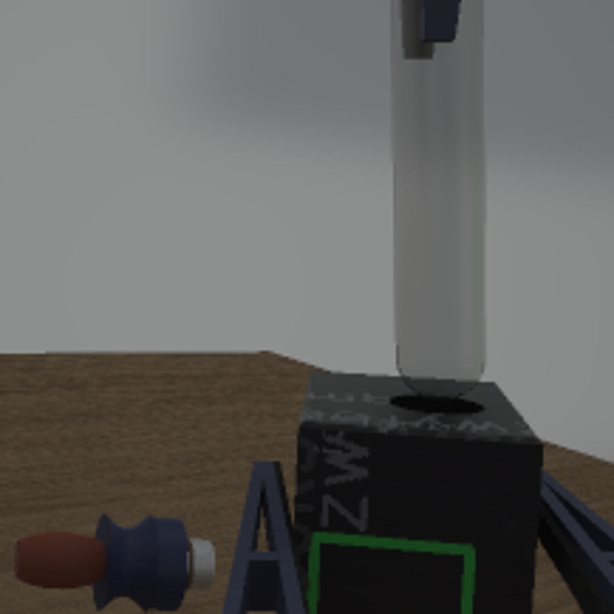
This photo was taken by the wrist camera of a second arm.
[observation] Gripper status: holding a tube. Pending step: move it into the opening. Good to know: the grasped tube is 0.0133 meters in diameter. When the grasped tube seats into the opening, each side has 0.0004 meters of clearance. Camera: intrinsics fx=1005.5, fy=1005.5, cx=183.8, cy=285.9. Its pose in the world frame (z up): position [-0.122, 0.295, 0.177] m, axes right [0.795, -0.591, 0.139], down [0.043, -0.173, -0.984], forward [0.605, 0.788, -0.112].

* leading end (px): [440, 399]
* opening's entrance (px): [436, 404]
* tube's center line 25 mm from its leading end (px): [438, 234]
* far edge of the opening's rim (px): [436, 395]
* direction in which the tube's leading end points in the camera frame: [0.03, 1.00, 0.09]
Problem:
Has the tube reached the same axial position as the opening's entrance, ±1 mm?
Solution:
yes
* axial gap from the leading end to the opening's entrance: 0.2 mm
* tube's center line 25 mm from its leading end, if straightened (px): [450, 234]
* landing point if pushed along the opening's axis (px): [440, 400]
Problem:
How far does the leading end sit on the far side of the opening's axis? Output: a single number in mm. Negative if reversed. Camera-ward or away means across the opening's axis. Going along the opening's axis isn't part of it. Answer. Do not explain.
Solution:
3.0
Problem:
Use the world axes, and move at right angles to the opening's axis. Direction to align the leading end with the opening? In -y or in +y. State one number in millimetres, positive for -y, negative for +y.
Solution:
1.4
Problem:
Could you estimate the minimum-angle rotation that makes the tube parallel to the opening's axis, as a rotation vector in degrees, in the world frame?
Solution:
[3, 3, 0]
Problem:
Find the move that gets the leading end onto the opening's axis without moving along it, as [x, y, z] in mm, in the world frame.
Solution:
[-2.7, -1.4, -0.1]
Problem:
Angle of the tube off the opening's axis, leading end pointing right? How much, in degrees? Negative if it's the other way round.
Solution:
4
